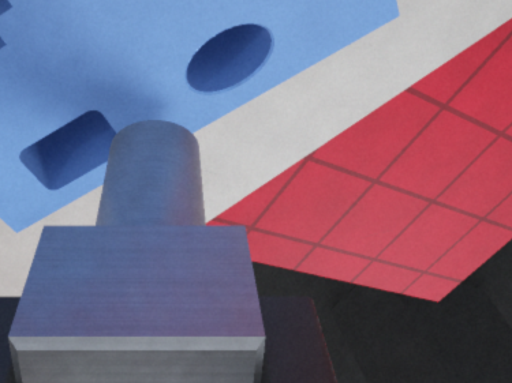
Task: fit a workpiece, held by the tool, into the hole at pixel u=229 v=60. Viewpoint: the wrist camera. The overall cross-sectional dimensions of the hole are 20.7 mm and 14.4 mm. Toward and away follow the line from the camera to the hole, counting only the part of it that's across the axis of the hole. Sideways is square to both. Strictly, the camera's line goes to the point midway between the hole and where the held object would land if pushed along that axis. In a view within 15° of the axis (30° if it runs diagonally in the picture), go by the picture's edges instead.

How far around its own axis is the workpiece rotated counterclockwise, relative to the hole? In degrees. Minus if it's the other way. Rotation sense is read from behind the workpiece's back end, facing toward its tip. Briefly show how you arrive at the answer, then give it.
Across its tip, its midline runs from (116, 147) to (193, 147)
Matched to the hole, that would run from (121, 163) to (189, 130)
So it's rolled about 28° clockwise
Final answer: -28
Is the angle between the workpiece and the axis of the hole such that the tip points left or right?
right
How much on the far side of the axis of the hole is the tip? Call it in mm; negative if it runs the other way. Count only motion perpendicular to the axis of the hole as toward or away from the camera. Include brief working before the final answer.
Tip at (155, 147), hole at (229, 60)
Gap along the axis ≈ 9.4 mm
Pushed straight in, it lands at (144, 121)
Its miss has a component of 14.8 px to the far side
Scale that way ≈ 3.55 px/mm
Offset = 14.8 / 3.55 = 4.2 mm
Final answer: 4.2
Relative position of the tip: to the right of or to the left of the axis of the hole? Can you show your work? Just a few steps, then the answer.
Tip at (155, 147), hole at (229, 60)
Gap along the axis ≈ 9.4 mm
Pushed straight in, it lands at (144, 121)
Its miss has a component of 102.7 px left
Scale that way ≈ 4.45 px/mm
Offset = 102.7 / 4.45 = 23.1 mm
Final answer: left
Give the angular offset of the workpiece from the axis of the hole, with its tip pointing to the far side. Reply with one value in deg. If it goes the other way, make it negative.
22
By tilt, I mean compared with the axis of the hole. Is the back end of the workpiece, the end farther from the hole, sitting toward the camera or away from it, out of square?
Toward the camera
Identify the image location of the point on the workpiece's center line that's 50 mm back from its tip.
(148, 267)
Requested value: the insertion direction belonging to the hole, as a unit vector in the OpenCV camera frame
[-0.27, -0.76, 0.60]
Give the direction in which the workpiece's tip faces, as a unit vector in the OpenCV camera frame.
[0.00, -0.57, 0.82]
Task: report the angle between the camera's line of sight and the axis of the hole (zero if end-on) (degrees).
38°
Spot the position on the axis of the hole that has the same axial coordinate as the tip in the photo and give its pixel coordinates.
(243, 84)
